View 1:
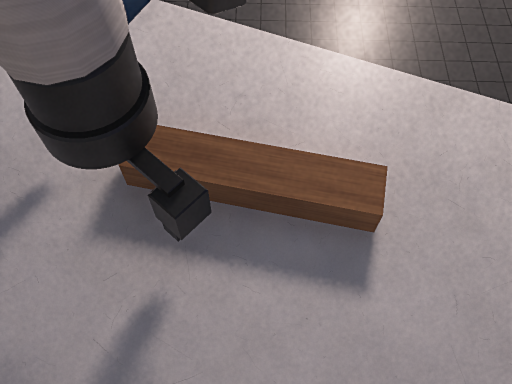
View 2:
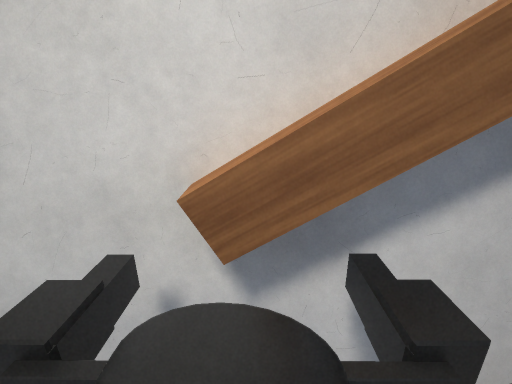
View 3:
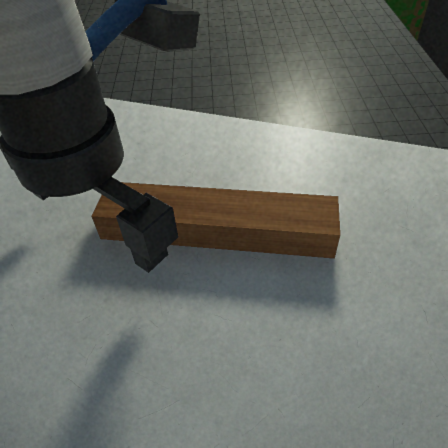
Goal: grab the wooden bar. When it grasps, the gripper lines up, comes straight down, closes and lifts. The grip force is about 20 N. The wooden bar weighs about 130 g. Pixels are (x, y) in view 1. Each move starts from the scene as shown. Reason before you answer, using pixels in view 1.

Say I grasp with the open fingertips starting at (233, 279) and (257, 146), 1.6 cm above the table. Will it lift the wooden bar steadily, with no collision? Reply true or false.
Way in: clear.
The fingers overlap it by 1.2 cm from their tips.
Width at the pads: 4.1 cm
Once gripped, the pads press on it head-on.
Weight: about 130 g
Center of mass: (253, 175), 0.1 cm horizontally from the middle of where it's gripped
The pads can hold that.
Answer: true

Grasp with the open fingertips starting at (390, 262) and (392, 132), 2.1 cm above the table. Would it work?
Way in: clear.
The fingers overlap it by 0.7 cm from their tips.
Width at the pads: 4.1 cm
Once gripped, the pads press on it head-on.
Weight: about 130 g
Center of mass: (253, 175), 9.5 cm horizontally from the middle of where it's gripped
The pads can hold that.
Answer: Yes.

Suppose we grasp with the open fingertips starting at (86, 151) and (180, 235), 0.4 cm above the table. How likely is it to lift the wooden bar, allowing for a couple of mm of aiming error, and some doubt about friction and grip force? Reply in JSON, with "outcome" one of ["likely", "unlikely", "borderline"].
Way in: clear.
The fingers overlap it by 2.5 cm from their tips.
They meet a corner or a slope.
That's too steep for friction to hold.
Answer: {"outcome": "unlikely"}
